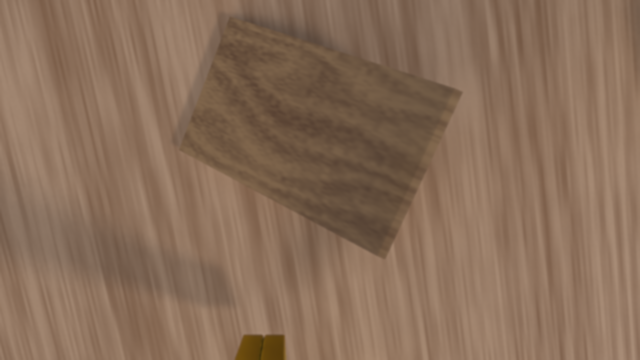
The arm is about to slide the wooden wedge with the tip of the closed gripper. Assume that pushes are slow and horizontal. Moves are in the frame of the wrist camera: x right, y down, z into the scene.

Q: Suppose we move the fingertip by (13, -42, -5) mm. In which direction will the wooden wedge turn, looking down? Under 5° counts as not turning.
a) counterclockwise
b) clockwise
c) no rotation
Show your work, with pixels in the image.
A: The push goes from (265, 349) to (311, 197).
In the image, it goes mostly up.
The center of mass is at (329, 138).
The push's line passes through the center of mass.
Pushing up, through the center of mass, slides it with almost no turn.
Answer: c
